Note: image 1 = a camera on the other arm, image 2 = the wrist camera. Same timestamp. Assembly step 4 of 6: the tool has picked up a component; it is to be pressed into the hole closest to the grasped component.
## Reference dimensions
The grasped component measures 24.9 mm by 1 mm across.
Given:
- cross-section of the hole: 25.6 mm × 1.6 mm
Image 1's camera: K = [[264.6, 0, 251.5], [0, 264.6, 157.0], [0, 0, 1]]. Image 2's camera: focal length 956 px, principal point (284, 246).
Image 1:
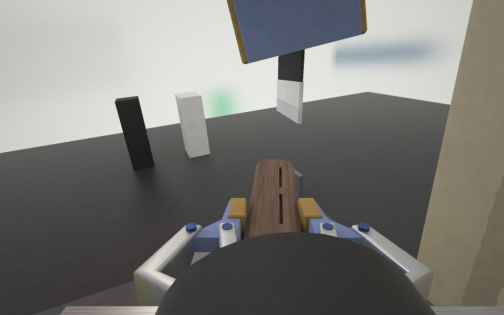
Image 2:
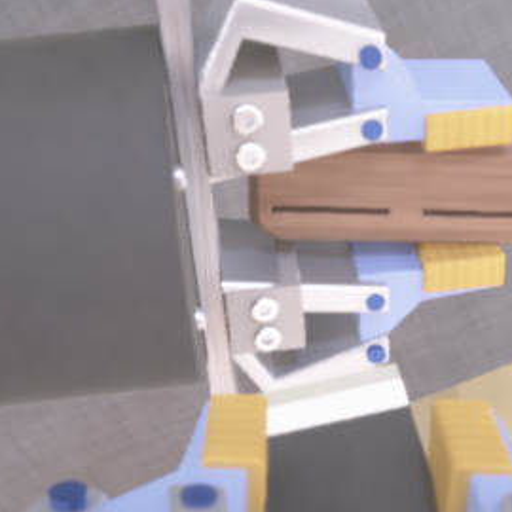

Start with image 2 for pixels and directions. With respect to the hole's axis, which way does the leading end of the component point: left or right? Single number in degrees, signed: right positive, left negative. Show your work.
Leading end at (322, 381)
20 mm back along its center line: (341, 470)
If it were straight, that would be at (325, 470)
The difference has a component of 15.9 px right
At about 6.82 px/mm, that's 15.9 / 6.82 = 2.3 mm
Its back end leans asin(2.3 / 20) = 7° that way, so its leading end points left
So: -7

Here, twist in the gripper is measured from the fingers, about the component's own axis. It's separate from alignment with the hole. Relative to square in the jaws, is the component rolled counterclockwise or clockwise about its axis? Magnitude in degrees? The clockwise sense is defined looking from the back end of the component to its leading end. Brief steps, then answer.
Across its leading end, its midline runs from (248, 398) to (395, 365)
Square in the fingers, that would run from (247, 385) to (395, 378)
So it's rolled about 13° counterclockwise
So: Counterclockwise, 13 degrees

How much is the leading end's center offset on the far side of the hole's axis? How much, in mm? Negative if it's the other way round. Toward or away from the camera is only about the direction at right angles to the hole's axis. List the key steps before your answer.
Image 2: leading end at (322, 381), hole at (330, 211)
Image 1: leading end at (287, 115), hole at (281, 255)
Let g be the gap along the axis, d the offset away from image 2's camera, and s the offset to the right in image 2
s ≈ -3.1 mm
In image 2 it looks 27.9 mm out along the axis: 0.5 g + 0.87 d + 0.01 s = 27.9
In image 1 it looks 38.7 mm out along the axis: 0.71 g + 0.1 d + 0.7 s = 38.7
Solving: g = 57.7 mm, d = -1.1 mm
So: -1.1

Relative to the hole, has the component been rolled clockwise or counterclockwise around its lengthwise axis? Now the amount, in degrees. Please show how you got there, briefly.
Across its leading end, its midline runs from (248, 398) to (395, 365)
Matched to the hole, that would run from (247, 385) to (395, 378)
So it's rolled about 13° counterclockwise
So: Counterclockwise, 13 degrees
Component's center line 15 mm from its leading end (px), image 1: (289, 61)
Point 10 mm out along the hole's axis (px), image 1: (282, 235)
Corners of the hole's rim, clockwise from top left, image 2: (270, 206), (389, 209), (389, 215), (270, 212)
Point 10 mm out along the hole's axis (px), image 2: (331, 235)
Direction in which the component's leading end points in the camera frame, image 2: [-0.11, -0.53, 0.84]
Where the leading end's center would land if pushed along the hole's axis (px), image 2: (315, 208)
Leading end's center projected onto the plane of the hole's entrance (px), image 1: (280, 261)
